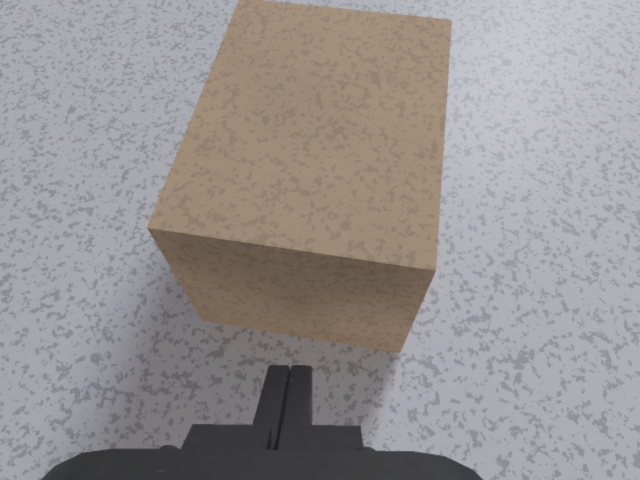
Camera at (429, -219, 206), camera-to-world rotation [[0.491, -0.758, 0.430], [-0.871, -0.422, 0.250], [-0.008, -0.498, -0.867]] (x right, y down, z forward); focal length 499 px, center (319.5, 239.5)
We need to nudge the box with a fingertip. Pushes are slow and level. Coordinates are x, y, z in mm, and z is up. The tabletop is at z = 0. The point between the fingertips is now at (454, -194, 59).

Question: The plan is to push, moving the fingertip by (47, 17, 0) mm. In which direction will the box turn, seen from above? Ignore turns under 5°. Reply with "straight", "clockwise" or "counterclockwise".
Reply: straight

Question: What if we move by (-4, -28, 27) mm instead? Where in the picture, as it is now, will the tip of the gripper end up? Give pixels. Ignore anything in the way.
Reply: (380, 441)

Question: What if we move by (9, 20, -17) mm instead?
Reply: (255, 352)

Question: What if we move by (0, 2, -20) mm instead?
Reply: (287, 403)

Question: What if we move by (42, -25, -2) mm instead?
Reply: (426, 313)

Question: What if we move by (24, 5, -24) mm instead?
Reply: (317, 341)

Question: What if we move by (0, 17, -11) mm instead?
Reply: (246, 374)
